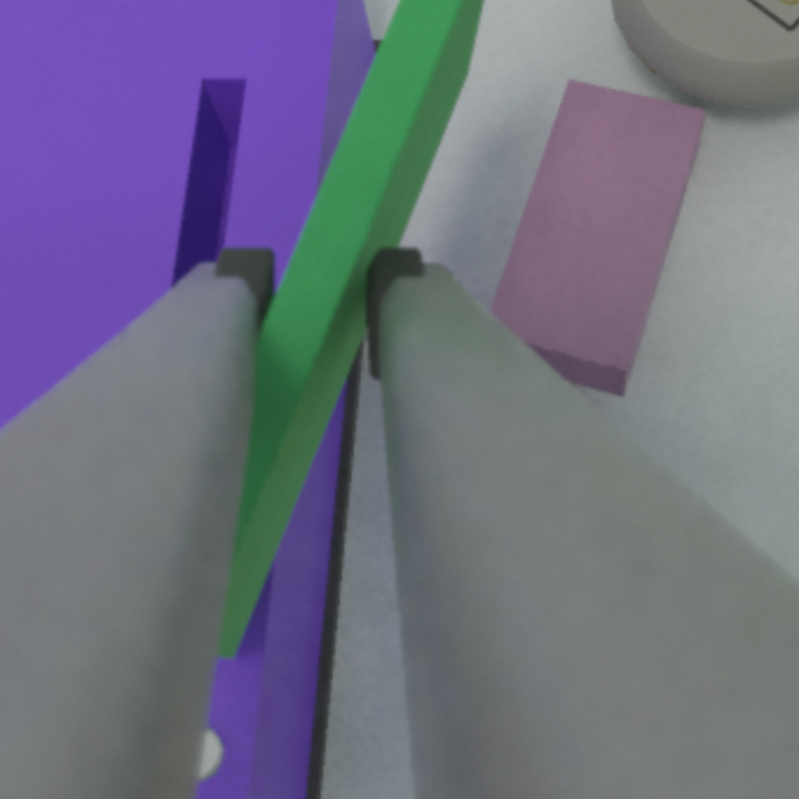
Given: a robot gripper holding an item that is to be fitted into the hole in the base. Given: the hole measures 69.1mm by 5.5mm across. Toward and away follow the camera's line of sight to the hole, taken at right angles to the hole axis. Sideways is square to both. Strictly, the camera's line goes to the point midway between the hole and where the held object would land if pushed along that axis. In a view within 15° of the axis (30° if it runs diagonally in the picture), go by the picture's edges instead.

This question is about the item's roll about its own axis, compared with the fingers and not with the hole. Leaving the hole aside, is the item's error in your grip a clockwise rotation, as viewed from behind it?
Yes
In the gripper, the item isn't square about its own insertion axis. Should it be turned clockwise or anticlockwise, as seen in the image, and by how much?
anticlockwise, 22°
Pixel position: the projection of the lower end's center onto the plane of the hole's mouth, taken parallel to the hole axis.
(339, 358)
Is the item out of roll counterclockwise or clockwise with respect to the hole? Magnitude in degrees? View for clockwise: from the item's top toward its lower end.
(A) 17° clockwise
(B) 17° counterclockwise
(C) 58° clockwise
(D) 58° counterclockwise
A
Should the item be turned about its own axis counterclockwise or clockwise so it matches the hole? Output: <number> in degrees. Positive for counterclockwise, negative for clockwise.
17
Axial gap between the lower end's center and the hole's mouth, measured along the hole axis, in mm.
3.9 mm
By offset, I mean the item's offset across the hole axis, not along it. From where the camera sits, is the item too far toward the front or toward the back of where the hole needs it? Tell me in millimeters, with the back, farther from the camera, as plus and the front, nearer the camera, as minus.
-9.8 mm
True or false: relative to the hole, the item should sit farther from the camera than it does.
True
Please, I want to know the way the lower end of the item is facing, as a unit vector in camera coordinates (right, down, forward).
[0.01, 0.24, 0.97]
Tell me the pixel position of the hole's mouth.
(186, 346)
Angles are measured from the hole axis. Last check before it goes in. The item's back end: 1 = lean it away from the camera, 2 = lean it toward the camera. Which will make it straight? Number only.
1
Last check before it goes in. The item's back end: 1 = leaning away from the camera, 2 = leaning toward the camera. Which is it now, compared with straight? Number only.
2
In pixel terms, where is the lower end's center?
(334, 345)
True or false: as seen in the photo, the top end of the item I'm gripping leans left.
False
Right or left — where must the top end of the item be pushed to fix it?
It must be pushed to the left.
